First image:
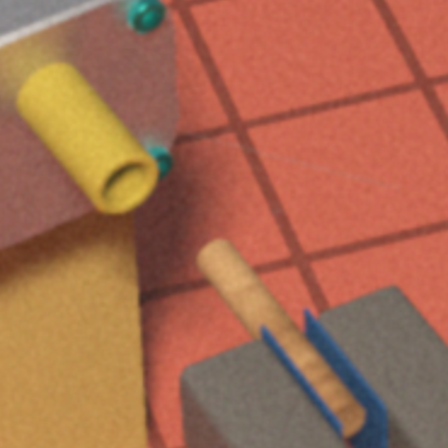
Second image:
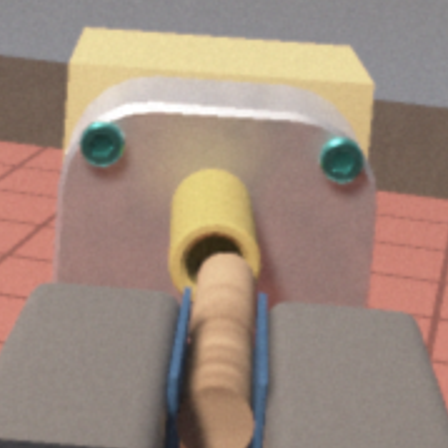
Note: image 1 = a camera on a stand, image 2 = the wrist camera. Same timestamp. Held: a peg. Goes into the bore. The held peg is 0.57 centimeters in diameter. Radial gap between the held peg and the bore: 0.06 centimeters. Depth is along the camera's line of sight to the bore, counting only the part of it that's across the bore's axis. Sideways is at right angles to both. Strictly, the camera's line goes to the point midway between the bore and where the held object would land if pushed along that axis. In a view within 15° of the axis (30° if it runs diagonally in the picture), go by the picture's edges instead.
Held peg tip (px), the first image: (215, 256)
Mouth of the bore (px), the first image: (126, 185)
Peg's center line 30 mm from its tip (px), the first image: (323, 394)
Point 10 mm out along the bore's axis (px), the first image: (162, 227)
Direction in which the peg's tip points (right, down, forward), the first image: [-0.42, -0.54, 0.73]
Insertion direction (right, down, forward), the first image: [-0.47, -0.56, 0.69]
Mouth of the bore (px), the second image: (215, 265)
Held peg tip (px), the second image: (226, 281)
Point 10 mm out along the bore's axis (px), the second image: (216, 295)
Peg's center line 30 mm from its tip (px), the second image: (217, 395)
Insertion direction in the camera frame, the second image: [-0.02, -0.10, 0.99]
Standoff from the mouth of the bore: 24.6 mm
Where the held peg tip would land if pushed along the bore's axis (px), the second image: (220, 209)
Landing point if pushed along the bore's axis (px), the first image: (125, 150)
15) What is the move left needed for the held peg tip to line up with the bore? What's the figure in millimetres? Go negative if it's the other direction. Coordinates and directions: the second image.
1.1
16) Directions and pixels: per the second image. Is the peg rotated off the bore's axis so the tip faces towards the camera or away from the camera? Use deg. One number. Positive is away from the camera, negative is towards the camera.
3
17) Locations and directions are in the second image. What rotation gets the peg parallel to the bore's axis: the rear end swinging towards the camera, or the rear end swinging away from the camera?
Away
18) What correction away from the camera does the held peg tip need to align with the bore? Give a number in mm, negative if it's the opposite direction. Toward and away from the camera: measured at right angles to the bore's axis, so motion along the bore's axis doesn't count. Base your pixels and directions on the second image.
6.7
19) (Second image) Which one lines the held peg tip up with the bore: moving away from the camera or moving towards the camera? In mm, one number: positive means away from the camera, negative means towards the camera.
6.7
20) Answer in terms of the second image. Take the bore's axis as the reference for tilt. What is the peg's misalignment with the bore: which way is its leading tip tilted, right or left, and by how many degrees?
Right, 3 degrees
